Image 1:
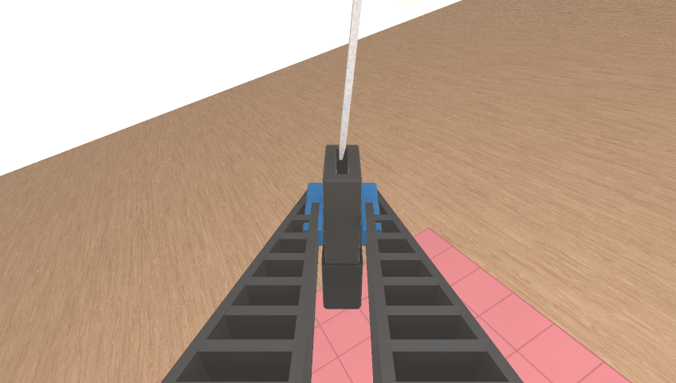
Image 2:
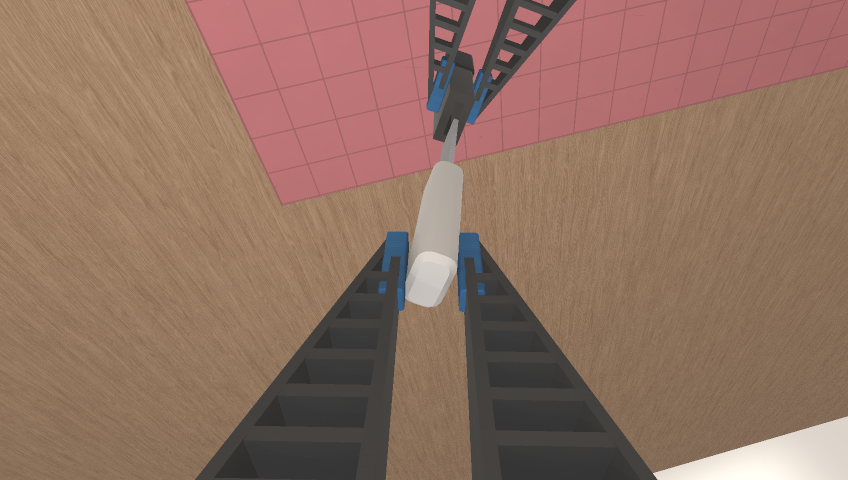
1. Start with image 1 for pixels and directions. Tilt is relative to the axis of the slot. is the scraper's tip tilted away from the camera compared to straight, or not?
yes
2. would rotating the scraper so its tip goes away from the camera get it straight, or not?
no
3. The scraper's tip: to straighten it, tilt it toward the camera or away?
Toward, by 4.2°.
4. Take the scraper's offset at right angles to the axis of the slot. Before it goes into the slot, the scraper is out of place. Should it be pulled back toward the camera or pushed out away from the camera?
Pulled back
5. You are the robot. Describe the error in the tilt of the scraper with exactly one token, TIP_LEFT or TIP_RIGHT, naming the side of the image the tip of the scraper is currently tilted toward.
TIP_LEFT
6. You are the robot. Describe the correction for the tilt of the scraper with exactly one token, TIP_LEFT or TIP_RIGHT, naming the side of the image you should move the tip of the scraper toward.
TIP_RIGHT
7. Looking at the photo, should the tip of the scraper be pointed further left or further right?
It should be pointed further right.
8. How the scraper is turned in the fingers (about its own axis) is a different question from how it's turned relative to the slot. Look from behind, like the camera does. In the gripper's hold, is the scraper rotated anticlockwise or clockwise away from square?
It's rotated clockwise by 19.4 degrees.
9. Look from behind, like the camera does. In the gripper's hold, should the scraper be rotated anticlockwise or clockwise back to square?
It should be rotated anticlockwise by 19.4 degrees.
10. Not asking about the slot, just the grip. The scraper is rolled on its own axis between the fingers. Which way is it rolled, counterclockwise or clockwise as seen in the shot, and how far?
Clockwise, 19.4°
